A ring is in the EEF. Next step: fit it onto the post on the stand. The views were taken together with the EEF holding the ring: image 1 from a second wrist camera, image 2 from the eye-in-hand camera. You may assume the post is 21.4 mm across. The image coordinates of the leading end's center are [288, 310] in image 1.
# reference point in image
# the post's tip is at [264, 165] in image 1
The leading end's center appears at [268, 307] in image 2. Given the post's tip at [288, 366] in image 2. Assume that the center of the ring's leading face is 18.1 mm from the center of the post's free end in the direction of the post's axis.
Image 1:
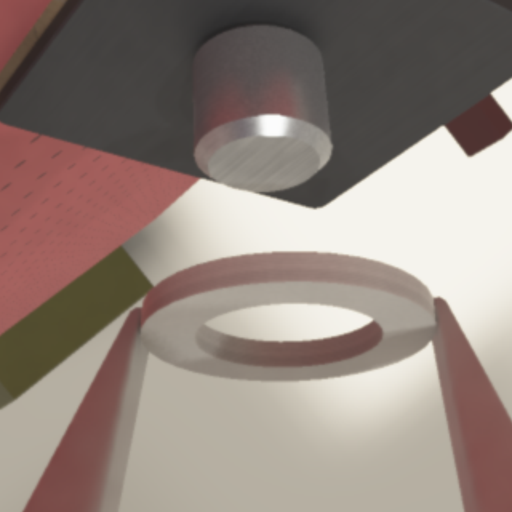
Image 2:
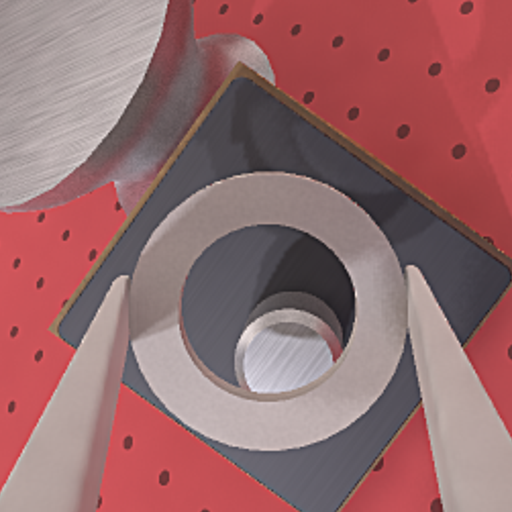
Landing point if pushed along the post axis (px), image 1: [281, 210]
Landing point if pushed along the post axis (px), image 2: [275, 285]
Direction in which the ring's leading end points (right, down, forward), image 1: [-0.03, -0.88, 0.47]

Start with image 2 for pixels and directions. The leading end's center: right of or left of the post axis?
Left

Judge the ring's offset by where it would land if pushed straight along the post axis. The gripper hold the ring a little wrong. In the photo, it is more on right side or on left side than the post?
Left side

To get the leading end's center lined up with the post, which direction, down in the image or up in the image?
Down

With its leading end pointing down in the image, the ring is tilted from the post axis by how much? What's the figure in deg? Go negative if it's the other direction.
0
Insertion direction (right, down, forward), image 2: [0.05, -0.07, 1.00]
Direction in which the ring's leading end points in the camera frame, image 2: [0.00, -0.06, 1.00]

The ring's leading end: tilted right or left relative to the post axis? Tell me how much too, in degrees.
3 degrees left
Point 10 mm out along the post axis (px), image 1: [268, 222]
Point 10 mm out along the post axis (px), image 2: [285, 382]
